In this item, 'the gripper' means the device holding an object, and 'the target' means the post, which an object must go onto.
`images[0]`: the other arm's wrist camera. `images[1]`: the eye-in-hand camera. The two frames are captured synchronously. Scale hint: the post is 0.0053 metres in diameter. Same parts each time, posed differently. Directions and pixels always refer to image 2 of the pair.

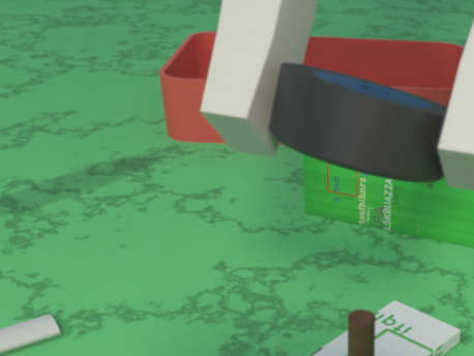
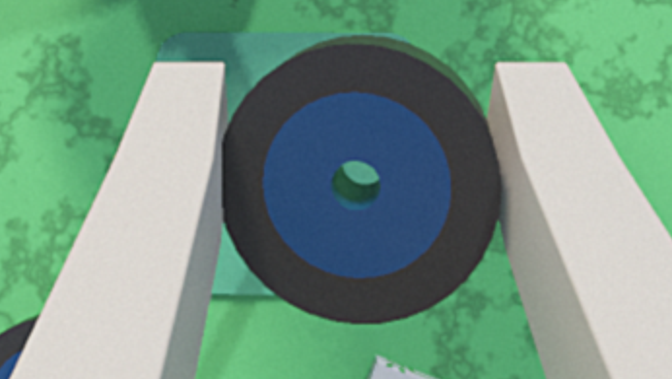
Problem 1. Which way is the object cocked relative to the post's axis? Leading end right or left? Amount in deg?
right, 9 degrees
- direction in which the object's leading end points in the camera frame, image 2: [0.15, -0.08, 0.99]

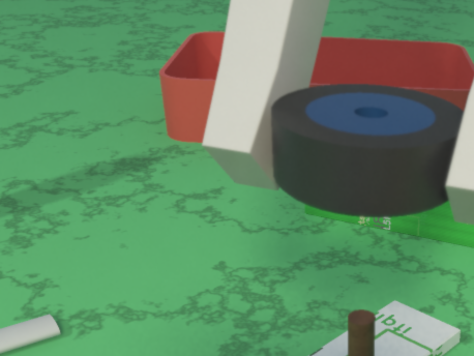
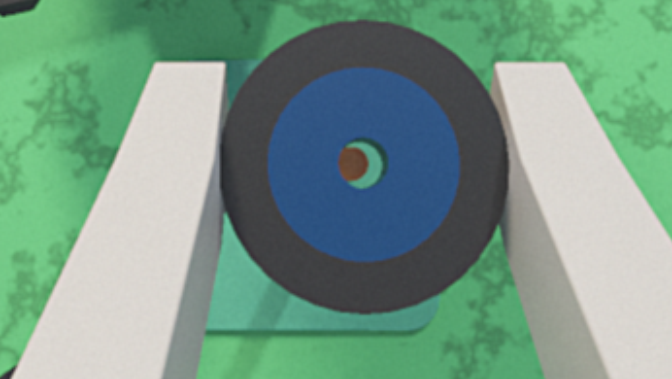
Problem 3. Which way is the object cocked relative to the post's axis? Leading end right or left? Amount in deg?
right, 1 degree
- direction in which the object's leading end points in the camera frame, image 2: [0.02, 0.18, 0.98]

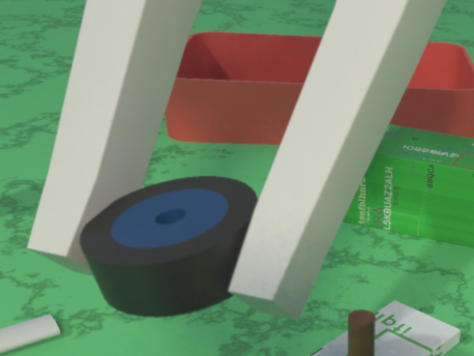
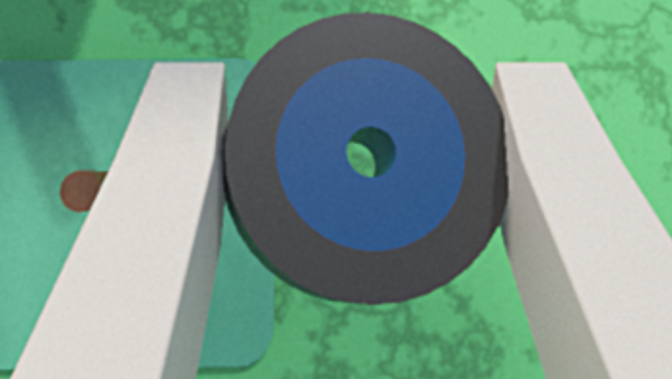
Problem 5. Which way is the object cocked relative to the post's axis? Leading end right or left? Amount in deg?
left, 8 degrees
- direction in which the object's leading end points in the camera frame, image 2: [-0.13, 0.29, 0.95]

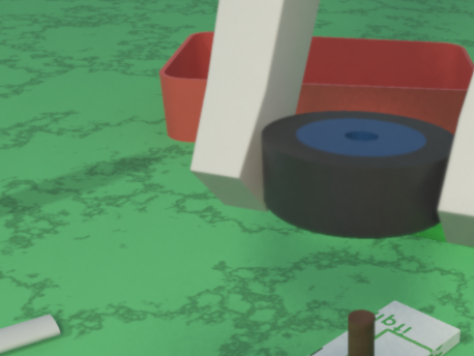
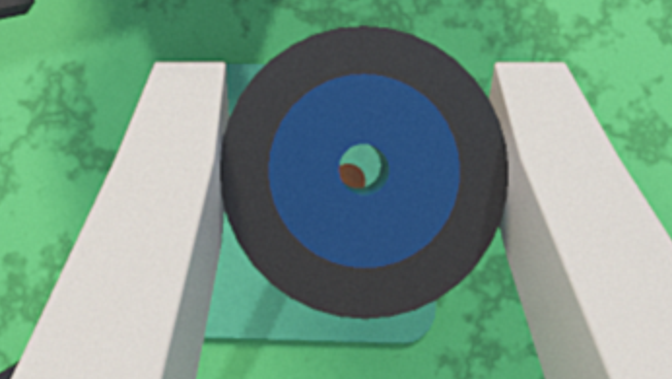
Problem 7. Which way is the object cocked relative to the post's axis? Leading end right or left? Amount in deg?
0 degrees
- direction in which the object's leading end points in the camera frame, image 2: [0.00, 0.11, 0.99]

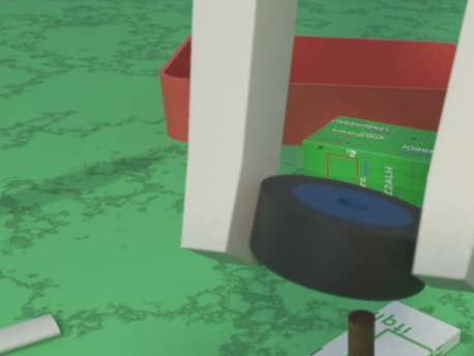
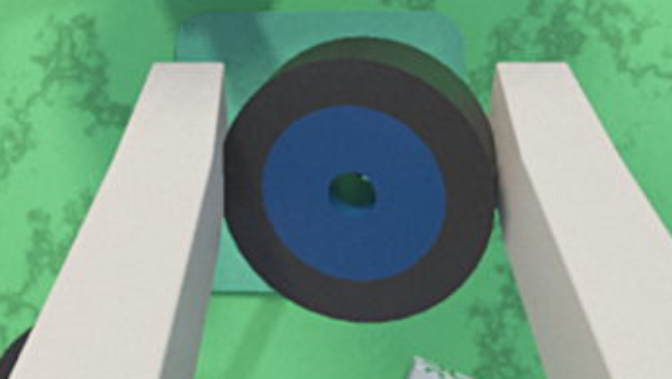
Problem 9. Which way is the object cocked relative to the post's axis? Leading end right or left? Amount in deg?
right, 8 degrees
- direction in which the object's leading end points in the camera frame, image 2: [0.23, -0.21, 0.95]
